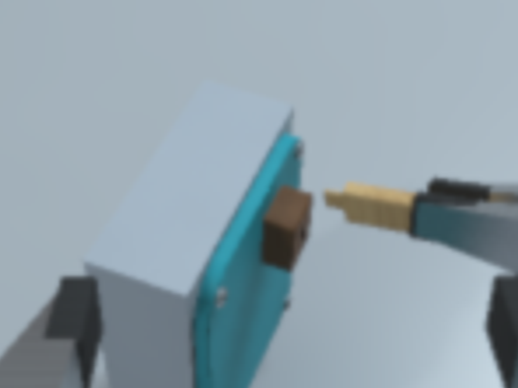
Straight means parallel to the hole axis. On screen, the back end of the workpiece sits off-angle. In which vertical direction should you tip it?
Down

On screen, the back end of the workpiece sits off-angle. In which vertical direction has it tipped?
Up

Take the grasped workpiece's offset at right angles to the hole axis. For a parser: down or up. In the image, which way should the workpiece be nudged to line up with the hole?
down

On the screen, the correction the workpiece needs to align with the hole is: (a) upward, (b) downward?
(b) downward

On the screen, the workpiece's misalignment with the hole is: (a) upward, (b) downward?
(a) upward
